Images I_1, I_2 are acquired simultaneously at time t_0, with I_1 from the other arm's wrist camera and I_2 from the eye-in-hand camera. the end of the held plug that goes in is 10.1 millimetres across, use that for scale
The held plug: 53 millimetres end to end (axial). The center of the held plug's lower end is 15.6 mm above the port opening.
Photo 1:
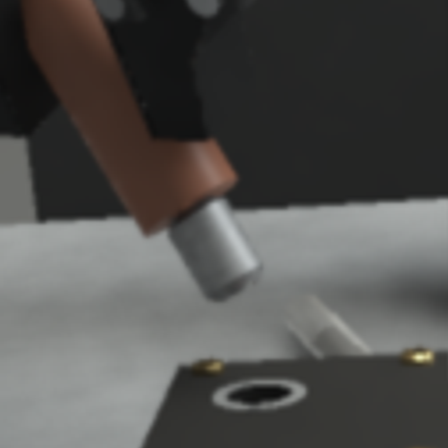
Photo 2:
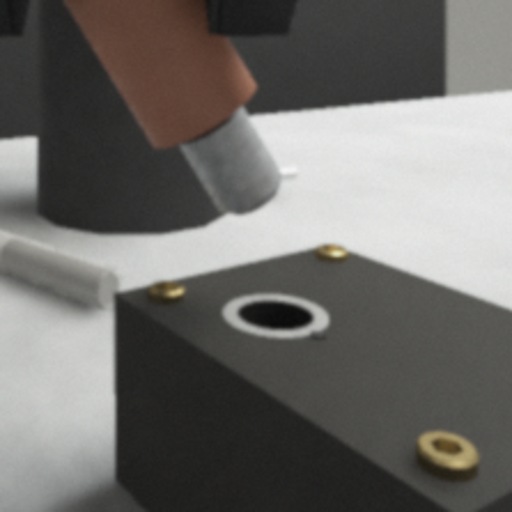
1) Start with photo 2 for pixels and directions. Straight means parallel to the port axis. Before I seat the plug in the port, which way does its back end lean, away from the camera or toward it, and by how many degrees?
Toward the camera, by 10 degrees.
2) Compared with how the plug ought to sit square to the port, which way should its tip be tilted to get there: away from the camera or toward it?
Toward it
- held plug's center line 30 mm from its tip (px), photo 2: (143, 14)
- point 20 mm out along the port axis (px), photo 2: (275, 169)
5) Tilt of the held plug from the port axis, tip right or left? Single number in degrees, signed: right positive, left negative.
30
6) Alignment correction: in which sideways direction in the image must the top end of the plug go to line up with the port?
Right
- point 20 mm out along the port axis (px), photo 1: (248, 263)
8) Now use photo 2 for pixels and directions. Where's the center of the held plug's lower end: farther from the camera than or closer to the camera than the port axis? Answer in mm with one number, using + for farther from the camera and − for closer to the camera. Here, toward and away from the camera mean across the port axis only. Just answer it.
0
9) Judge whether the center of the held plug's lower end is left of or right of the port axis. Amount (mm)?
left, 3 mm
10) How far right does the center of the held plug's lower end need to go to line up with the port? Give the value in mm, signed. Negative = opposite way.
3
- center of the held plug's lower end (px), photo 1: (240, 290)
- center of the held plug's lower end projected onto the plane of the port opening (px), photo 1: (248, 390)
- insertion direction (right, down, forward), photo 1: [0.08, 0.91, 0.42]
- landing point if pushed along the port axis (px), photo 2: (255, 312)
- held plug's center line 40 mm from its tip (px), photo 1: (96, 53)
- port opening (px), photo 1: (259, 394)
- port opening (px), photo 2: (275, 314)
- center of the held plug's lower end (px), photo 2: (255, 200)
